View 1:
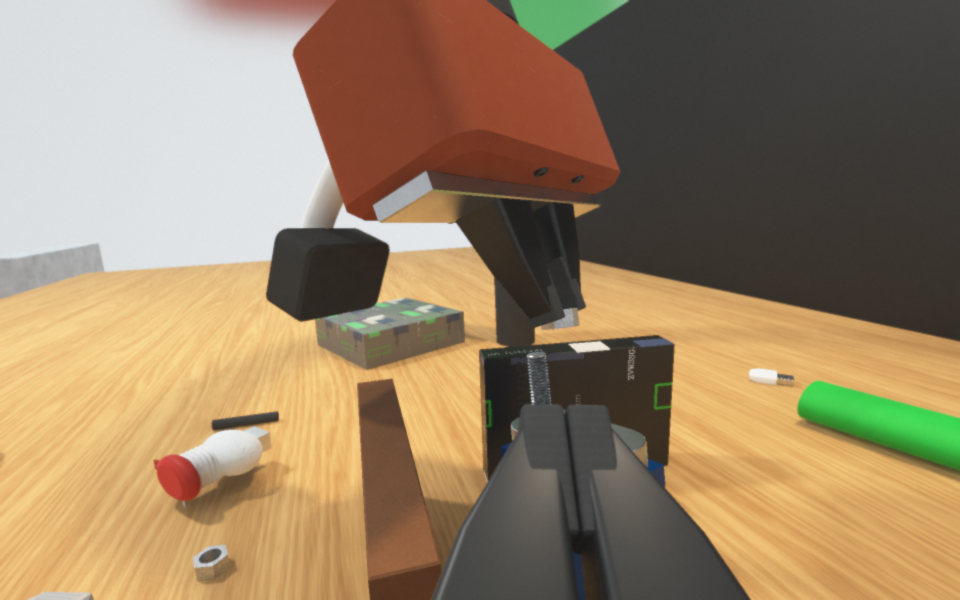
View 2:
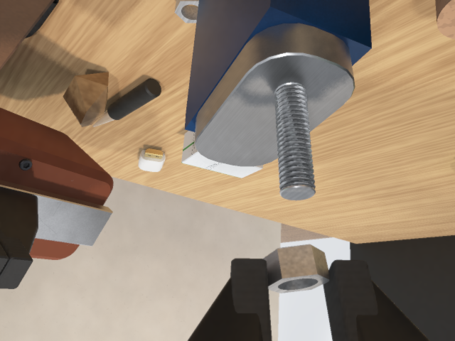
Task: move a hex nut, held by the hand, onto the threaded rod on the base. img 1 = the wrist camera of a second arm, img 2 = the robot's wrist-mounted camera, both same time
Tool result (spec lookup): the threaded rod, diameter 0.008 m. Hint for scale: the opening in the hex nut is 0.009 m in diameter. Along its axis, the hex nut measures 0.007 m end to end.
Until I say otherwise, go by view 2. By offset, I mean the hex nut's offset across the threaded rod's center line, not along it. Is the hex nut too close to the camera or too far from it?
Too far

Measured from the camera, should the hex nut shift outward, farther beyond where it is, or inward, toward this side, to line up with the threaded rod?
Inward

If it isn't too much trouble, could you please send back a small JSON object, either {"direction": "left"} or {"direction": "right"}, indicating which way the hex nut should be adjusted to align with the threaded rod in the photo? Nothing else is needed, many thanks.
{"direction": "right"}

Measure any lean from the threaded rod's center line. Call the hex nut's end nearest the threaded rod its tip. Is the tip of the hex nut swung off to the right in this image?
No.

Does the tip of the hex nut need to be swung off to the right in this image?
Yes.

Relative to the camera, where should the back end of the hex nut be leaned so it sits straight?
Away from the camera

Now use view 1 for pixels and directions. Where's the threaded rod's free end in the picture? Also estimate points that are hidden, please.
(536, 354)

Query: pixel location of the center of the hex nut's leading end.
(560, 327)

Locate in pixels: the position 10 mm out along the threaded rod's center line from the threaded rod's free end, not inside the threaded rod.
(533, 329)

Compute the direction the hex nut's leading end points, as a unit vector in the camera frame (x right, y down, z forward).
[0.12, 0.99, -0.04]

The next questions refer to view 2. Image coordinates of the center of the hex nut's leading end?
(292, 255)

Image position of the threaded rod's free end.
(297, 194)

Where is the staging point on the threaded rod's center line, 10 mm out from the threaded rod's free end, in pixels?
(301, 238)

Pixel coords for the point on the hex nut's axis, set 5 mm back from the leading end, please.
(296, 276)

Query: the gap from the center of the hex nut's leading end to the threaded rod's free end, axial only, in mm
10 mm

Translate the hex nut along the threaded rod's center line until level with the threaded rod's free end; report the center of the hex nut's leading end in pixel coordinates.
(289, 212)

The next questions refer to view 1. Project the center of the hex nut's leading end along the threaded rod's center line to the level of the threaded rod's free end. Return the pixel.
(563, 354)

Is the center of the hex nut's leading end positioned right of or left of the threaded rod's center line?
Right
